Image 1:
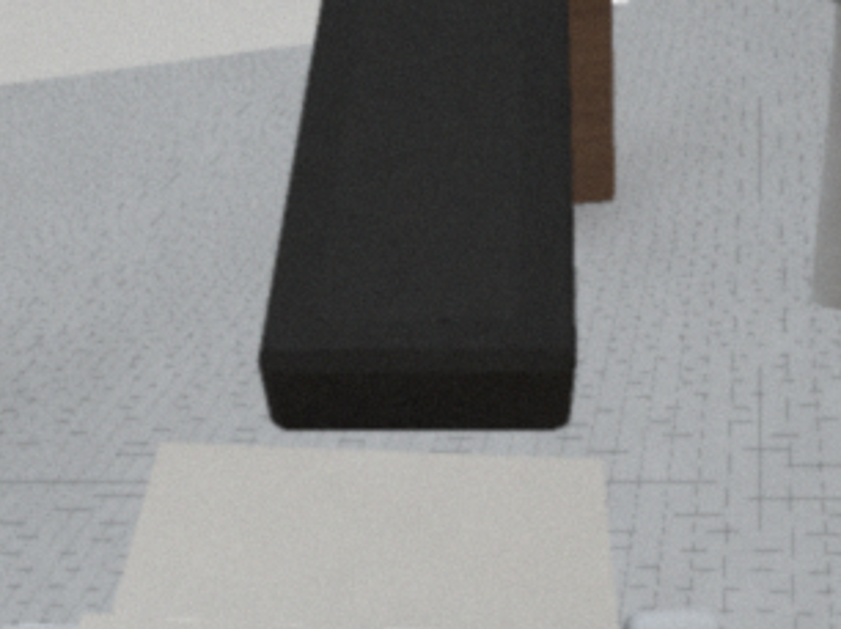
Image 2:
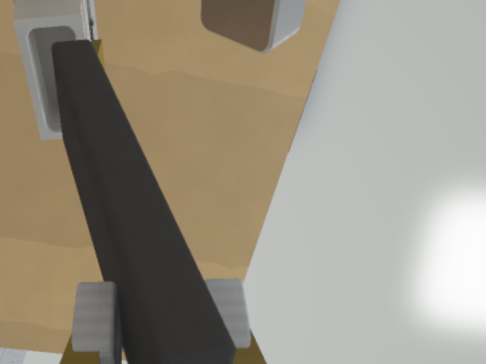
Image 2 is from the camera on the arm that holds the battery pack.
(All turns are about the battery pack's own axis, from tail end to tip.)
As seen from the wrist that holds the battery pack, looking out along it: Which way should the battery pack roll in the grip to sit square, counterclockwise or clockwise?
Counterclockwise
